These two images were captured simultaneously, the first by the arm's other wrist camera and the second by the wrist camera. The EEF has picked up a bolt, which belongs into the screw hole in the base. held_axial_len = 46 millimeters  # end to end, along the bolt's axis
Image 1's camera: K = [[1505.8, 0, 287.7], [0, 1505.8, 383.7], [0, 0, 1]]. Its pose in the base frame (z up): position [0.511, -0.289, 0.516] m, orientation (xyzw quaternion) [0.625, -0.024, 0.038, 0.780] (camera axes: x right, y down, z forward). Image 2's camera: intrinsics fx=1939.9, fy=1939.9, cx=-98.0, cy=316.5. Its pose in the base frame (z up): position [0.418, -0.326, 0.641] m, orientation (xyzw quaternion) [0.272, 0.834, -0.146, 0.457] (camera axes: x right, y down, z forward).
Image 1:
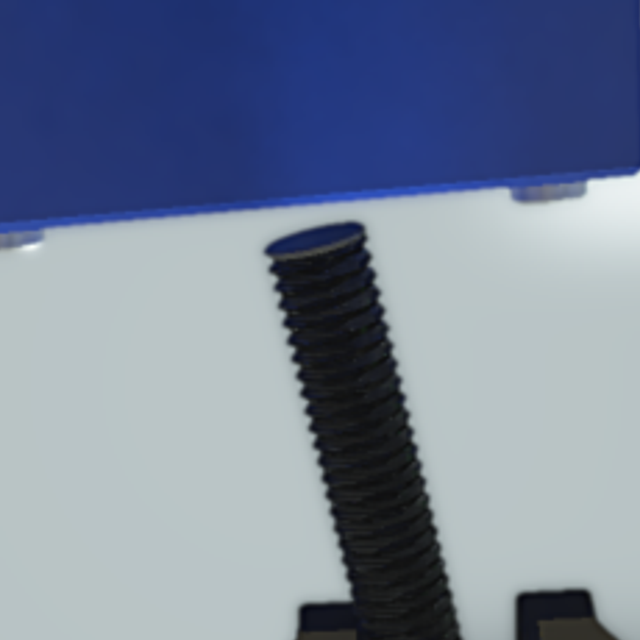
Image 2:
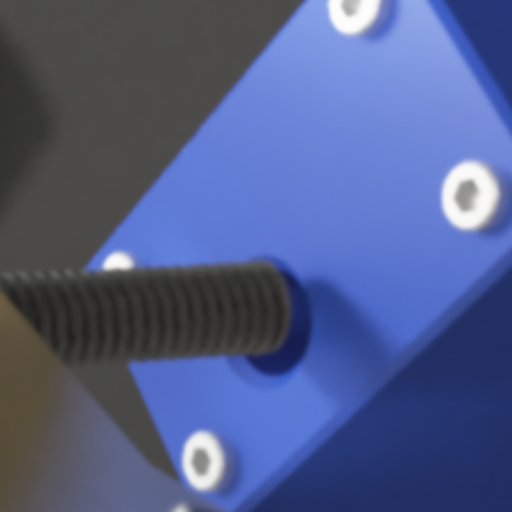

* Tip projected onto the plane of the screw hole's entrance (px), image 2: (294, 307)
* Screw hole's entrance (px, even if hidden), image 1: (361, 185)
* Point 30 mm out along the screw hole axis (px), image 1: (390, 581)
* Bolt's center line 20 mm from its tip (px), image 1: (376, 491)
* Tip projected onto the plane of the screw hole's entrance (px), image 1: (309, 191)
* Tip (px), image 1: (313, 235)
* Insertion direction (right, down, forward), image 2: [0.84, -0.01, 0.54]
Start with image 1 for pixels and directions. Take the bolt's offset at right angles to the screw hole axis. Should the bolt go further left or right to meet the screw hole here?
right
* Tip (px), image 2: (266, 307)
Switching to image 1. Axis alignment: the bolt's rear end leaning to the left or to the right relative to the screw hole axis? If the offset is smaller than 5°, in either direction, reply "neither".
Right
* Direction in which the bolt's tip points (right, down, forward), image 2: [0.92, -0.05, 0.40]
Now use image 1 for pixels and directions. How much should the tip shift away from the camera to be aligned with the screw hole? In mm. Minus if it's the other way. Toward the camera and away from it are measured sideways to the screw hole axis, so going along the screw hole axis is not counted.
1.3
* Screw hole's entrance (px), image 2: (263, 322)
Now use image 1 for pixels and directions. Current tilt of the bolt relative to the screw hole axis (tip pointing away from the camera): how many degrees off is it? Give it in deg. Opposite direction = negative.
-4
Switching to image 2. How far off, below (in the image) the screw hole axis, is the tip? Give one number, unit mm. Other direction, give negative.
-1.3
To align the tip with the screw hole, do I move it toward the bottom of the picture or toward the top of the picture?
Down
